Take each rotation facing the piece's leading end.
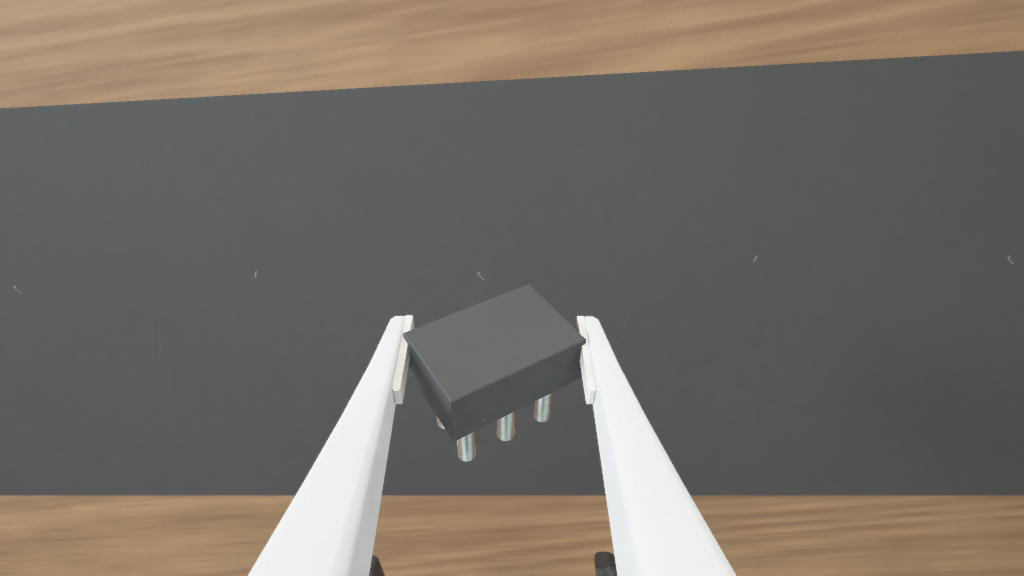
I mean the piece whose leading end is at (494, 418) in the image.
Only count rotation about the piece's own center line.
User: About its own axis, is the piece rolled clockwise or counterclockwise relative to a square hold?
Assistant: Clockwise
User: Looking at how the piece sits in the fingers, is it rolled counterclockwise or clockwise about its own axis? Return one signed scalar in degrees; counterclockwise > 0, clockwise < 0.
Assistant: -31
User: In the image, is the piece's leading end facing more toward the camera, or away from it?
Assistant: Away
